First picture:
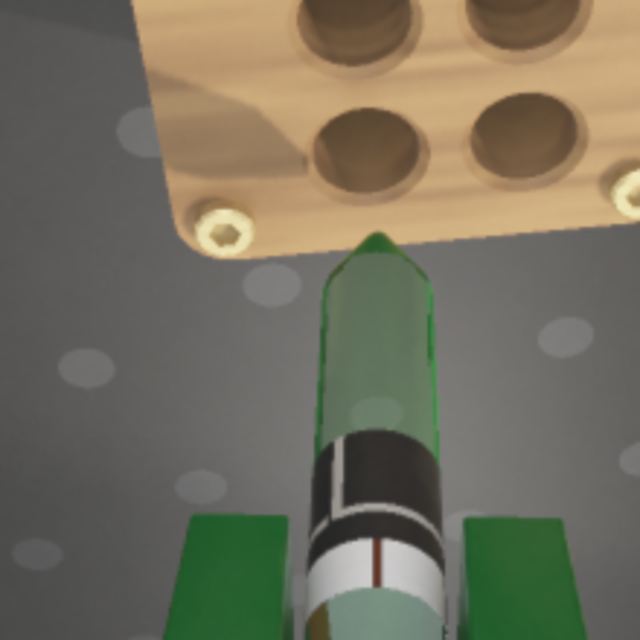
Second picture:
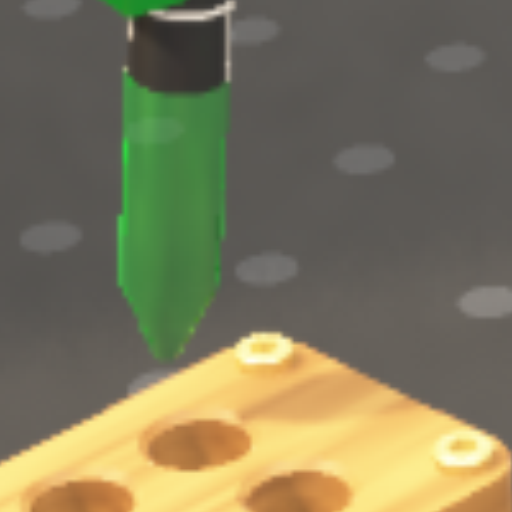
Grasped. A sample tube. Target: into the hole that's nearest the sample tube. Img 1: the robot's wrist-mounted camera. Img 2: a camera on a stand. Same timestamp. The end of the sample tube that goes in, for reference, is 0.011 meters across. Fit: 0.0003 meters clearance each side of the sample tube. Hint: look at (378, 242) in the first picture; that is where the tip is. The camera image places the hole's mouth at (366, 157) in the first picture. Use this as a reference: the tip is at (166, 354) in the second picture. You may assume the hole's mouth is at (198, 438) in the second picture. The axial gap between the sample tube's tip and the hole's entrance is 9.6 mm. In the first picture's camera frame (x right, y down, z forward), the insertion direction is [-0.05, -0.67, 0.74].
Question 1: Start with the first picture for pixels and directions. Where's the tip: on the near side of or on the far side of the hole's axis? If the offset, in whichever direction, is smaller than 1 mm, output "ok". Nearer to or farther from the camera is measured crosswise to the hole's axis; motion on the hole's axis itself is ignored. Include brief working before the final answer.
The first picture: tip at (378, 242), hole at (366, 157)
The second picture: tip at (166, 354), hole at (198, 438)
Let g be the gap along the axis, d the offset away from the first picture's camera, and s the offset to the right in the first picture
s ≈ 0.3 mm
In the first picture it looks 9.0 mm out along the axis: 0.62 g + 0.78 d = 9.0
In the second picture it looks 9.7 mm out along the axis: 0.86 g + 0.4 d - 0.31 s = 9.7
Solving: g = 9.6 mm, d = 3.9 mm
Answer: Far side
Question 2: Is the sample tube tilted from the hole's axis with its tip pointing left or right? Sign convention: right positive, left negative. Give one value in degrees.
4
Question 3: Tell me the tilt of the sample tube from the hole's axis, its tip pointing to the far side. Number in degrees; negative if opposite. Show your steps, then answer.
If it were straight, the sample tube would be seen about 41° from end-on
It's seen about 34° from end-on
Its back end leans 41 - 34 = 7° to the near side, so its tip points to the far side
Answer: 7
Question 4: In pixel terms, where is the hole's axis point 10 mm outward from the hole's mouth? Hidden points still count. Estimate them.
(372, 217)
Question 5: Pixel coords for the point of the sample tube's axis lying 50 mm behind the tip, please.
(375, 591)
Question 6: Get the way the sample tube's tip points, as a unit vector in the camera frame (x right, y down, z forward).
[0.03, -0.57, 0.82]
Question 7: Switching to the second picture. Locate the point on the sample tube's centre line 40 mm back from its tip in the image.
(179, 42)
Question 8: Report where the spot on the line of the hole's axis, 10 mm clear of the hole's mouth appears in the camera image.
(190, 361)
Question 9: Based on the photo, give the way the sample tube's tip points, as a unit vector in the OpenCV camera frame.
[-0.08, 0.81, 0.57]
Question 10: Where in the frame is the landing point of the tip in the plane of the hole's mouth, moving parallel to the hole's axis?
(174, 428)
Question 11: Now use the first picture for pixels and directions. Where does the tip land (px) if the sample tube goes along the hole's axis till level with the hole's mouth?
(371, 184)
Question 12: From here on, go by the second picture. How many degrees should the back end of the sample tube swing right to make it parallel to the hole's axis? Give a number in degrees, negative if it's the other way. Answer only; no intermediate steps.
-8
